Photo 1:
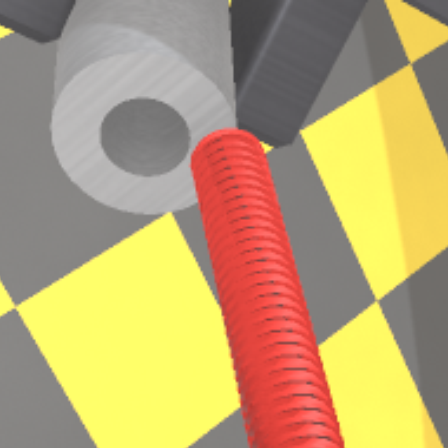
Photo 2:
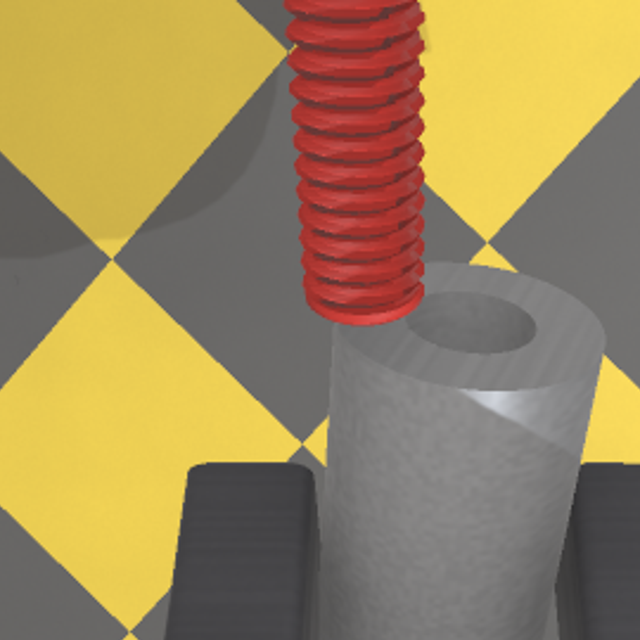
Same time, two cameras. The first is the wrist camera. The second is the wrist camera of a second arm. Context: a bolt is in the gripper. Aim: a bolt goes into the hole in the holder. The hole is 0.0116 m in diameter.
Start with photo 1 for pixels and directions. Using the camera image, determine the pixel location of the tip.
[228, 159]
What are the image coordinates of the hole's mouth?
[145, 138]
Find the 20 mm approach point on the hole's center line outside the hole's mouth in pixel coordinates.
[144, 238]
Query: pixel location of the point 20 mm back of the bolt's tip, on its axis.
[252, 261]
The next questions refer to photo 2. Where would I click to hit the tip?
[364, 297]
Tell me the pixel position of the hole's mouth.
[470, 321]
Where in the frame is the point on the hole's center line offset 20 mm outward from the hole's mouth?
[502, 86]
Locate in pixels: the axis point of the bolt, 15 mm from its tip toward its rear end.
[358, 115]
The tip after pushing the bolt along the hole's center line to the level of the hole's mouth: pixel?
[361, 337]
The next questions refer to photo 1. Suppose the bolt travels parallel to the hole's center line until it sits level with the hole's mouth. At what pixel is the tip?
[227, 142]
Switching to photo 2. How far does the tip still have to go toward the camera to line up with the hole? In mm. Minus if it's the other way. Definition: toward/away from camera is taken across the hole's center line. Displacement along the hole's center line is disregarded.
-5.2
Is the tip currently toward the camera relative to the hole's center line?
Yes
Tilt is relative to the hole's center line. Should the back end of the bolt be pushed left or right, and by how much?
Right, 5°
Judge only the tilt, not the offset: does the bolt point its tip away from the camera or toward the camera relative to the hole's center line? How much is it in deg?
3° away
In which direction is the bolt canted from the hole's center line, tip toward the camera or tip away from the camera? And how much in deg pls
3° away
